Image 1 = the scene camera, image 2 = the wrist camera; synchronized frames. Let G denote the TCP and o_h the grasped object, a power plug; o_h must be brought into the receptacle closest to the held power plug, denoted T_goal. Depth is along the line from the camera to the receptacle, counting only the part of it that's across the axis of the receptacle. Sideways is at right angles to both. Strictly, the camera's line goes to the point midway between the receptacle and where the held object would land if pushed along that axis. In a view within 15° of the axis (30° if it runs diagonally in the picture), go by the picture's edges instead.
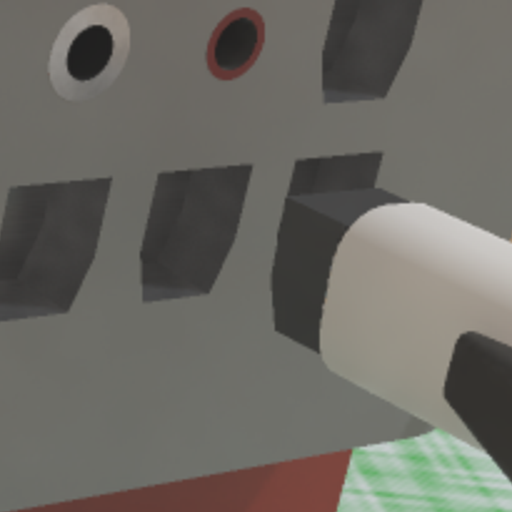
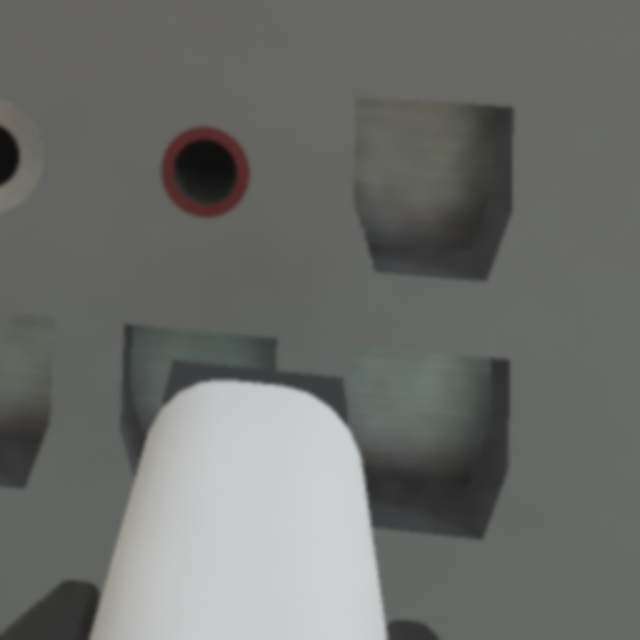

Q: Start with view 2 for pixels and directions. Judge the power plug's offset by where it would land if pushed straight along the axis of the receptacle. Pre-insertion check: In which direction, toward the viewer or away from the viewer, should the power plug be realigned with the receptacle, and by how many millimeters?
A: Away from the viewer, 2.9 mm
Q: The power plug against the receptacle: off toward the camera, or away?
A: toward the camera
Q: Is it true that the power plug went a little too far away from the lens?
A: No
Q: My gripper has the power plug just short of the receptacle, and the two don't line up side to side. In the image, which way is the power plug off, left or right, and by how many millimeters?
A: Right, 5.1 mm
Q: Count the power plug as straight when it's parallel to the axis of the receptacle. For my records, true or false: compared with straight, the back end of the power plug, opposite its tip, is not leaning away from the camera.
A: True
